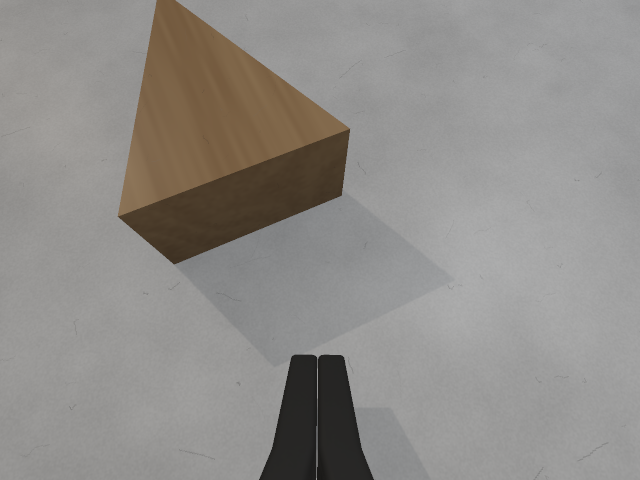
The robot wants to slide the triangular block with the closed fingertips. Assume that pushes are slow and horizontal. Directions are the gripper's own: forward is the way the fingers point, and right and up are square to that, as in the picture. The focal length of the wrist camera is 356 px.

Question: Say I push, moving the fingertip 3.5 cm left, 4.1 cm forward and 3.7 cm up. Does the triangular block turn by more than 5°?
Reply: Yes.
